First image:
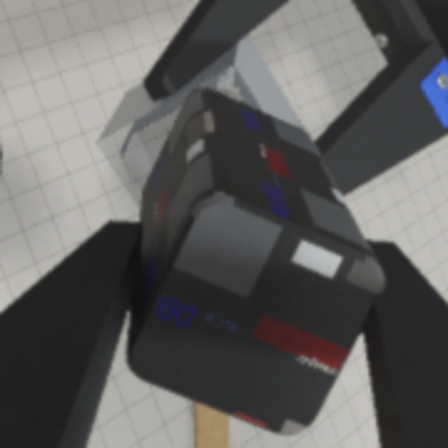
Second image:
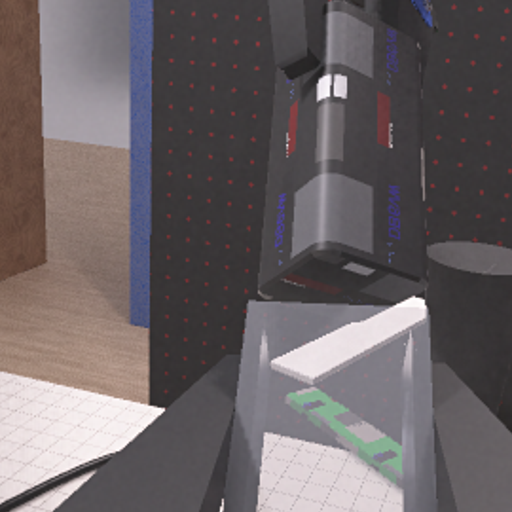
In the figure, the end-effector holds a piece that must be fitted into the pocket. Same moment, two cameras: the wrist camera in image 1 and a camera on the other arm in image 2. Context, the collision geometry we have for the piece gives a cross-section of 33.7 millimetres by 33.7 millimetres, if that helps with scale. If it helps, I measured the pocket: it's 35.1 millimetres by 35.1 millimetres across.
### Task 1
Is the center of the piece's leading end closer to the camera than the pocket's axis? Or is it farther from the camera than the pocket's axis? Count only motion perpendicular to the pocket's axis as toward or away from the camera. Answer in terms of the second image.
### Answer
Closer

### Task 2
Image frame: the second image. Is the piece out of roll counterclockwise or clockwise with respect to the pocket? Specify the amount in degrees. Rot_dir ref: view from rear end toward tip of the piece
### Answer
Counterclockwise, 34 degrees

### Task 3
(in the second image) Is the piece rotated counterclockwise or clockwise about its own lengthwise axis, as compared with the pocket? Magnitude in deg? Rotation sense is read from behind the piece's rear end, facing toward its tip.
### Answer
Counterclockwise, 34 degrees

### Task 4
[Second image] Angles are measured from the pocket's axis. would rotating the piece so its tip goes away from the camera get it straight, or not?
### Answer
no

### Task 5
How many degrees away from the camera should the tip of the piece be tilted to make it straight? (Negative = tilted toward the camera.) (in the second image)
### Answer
-7°

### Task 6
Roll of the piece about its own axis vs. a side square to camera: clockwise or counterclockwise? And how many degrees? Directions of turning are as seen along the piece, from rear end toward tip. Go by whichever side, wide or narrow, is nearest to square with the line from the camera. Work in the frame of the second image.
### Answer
Counterclockwise, 34 degrees

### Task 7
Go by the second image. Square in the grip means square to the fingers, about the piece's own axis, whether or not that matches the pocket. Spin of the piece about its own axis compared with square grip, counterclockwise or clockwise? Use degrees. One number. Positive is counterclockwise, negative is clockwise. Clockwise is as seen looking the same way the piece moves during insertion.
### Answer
-22
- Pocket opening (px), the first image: (206, 171)
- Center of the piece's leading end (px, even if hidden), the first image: (227, 170)
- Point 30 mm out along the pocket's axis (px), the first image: (196, 218)
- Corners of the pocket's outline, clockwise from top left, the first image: (111, 147), (230, 79), (301, 195), (183, 258)
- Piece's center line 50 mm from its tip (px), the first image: (242, 250)
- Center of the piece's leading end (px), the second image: (341, 292)
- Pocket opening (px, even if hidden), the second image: (336, 345)
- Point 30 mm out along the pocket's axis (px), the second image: (340, 246)
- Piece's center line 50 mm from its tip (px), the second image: (345, 130)
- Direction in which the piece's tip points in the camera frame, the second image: [-0.02, 0.89, -0.46]
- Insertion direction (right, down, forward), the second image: [-0.03, 0.82, -0.57]
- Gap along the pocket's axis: 11.1 mm
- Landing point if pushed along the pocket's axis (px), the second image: (340, 331)
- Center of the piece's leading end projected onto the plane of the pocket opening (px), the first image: (230, 155)

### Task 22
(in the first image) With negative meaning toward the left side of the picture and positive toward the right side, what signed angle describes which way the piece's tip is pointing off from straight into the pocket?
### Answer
-6°

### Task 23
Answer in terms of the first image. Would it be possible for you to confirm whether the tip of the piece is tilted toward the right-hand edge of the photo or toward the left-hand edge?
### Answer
It is tilted toward the left-hand edge.
